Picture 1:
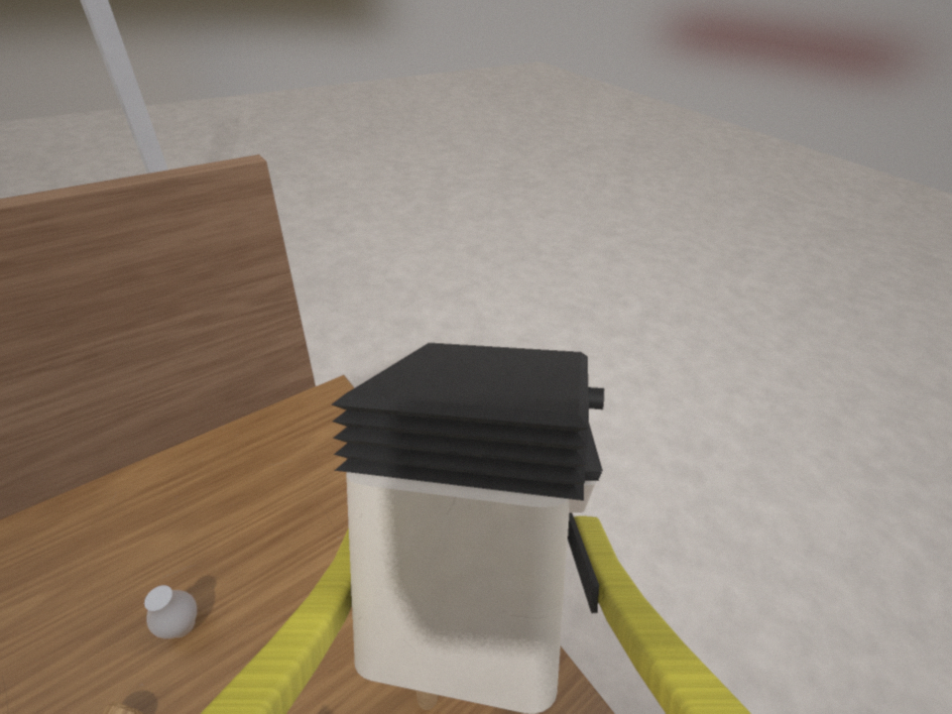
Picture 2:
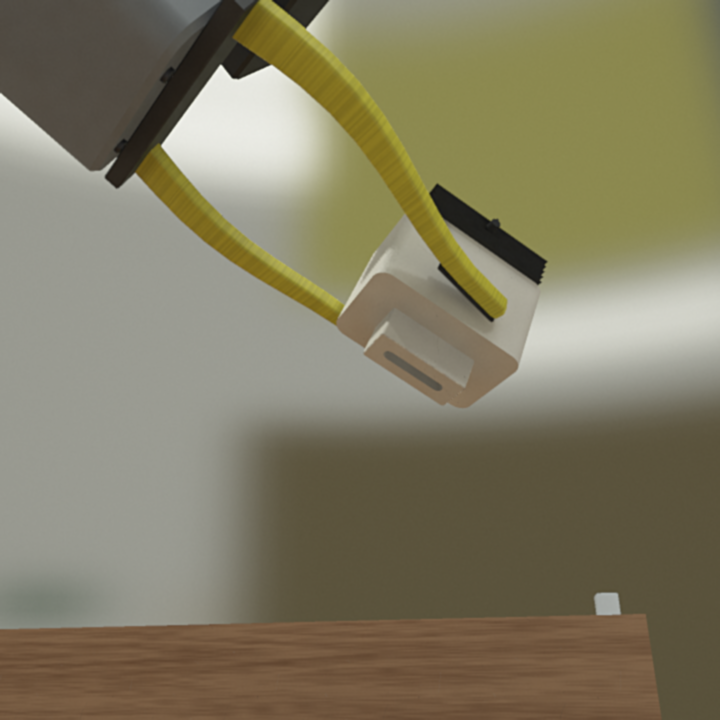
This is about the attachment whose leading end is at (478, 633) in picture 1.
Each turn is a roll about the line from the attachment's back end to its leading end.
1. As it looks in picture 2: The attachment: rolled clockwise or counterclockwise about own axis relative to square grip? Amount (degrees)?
12.3° counterclockwise
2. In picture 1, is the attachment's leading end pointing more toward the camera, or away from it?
Away
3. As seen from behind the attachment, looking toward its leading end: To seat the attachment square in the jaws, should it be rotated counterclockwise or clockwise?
Counterclockwise
